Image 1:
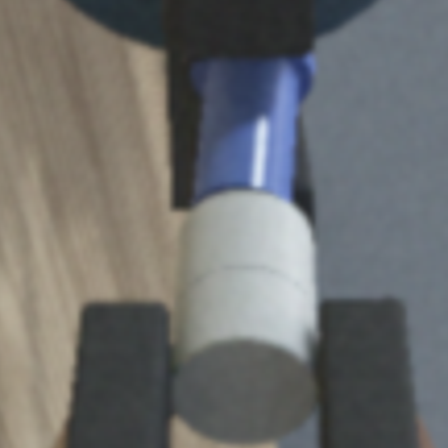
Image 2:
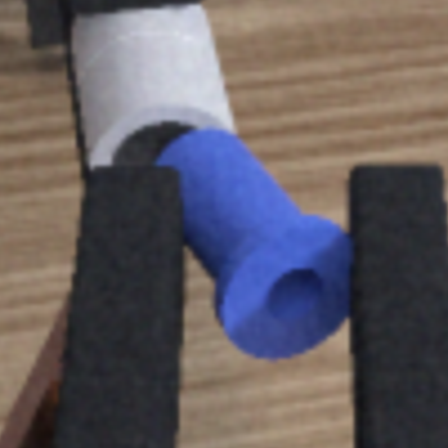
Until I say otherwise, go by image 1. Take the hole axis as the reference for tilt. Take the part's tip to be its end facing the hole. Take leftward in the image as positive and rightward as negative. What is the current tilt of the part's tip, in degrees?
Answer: 4°
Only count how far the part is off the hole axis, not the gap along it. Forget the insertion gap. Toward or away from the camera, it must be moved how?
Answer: Away from the camera
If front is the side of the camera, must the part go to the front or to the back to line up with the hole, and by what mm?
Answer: To the back, 3.2 mm.
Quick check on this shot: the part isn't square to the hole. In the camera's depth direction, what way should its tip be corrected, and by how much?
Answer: Toward the camera, 16°
